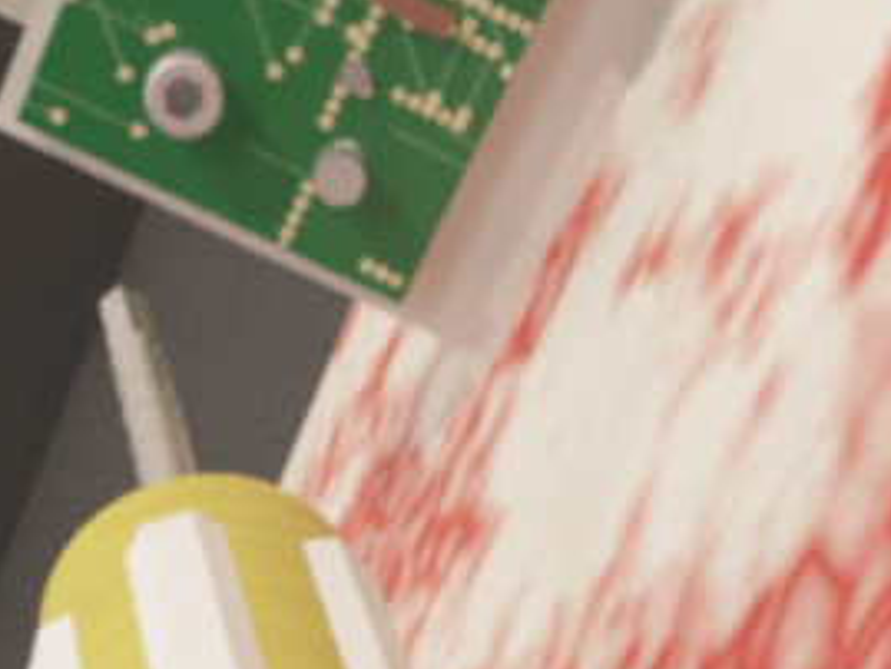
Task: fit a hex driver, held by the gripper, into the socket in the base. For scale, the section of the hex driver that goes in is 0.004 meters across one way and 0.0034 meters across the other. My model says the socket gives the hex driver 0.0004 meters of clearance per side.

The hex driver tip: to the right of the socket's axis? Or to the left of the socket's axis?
Left
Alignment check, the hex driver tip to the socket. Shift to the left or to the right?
Right
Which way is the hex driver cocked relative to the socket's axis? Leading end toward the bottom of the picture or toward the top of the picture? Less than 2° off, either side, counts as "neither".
Up
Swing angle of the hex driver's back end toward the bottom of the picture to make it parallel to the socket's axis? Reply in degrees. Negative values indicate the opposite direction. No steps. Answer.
-6
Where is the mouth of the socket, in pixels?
(183, 98)
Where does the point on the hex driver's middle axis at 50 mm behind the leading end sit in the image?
(199, 599)
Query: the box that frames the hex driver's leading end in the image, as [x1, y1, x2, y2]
[100, 285, 147, 332]
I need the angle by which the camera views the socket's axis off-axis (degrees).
10°
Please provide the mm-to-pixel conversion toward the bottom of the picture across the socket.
9.7
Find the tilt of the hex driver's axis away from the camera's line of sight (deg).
21°
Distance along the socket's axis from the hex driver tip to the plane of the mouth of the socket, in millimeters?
Unclear when looking along the axis: probably 81 to 111 mm. A side view would settle it.
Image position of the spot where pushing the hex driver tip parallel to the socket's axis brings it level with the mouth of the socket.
(160, 100)
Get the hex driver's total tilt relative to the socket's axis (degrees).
10°
